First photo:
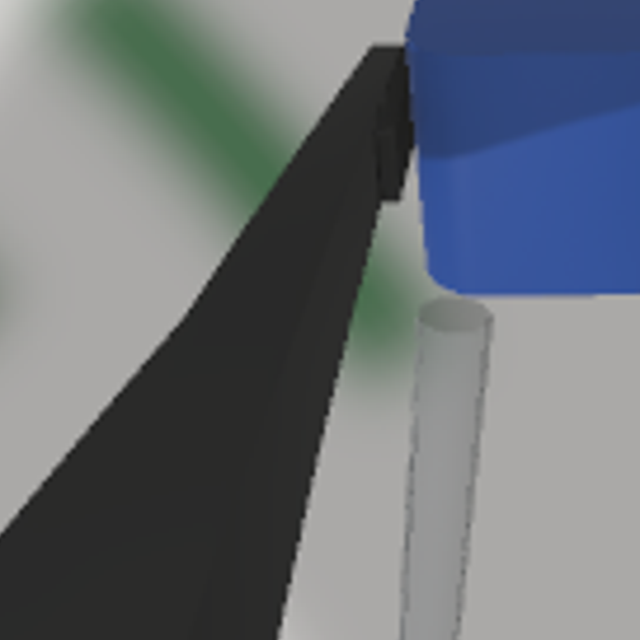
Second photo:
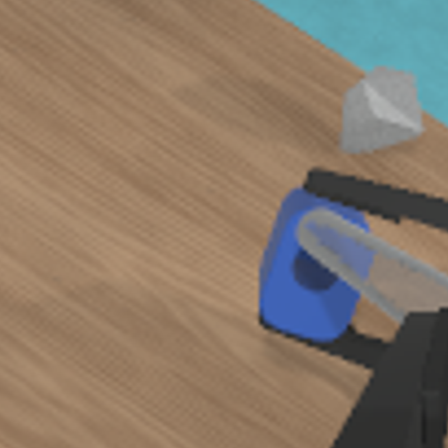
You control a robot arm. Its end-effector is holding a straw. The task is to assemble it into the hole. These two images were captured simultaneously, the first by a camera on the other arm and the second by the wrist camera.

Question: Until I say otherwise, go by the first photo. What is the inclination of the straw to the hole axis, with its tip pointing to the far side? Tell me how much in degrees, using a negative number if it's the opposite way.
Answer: +7

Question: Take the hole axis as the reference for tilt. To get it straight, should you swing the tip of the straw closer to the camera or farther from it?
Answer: closer

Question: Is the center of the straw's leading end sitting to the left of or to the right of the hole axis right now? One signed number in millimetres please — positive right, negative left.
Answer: -11.8

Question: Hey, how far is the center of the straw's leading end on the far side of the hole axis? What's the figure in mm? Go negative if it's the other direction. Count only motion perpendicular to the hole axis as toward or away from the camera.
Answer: +5.6

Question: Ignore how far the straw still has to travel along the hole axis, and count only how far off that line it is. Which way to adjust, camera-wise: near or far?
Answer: Near.

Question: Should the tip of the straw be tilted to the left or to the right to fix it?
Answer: The tip should be tilted to the left.

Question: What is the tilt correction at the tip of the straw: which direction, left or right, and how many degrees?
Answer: Left, 8°

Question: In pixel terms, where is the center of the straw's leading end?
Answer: x=455, y=315

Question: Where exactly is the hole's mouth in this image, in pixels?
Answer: x=539, y=239

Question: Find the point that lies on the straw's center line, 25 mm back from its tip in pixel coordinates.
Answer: x=443, y=452

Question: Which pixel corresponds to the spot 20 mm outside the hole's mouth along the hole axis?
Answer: x=543, y=357

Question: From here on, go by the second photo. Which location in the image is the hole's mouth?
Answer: x=316, y=267

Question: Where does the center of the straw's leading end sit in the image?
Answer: x=319, y=231

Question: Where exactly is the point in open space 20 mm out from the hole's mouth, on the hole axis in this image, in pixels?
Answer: x=321, y=290

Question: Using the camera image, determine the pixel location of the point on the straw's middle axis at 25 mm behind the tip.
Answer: x=345, y=249

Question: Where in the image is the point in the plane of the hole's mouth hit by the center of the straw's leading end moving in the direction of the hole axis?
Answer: x=315, y=216

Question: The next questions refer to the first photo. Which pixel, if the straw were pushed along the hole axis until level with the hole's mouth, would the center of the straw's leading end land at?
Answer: x=447, y=221
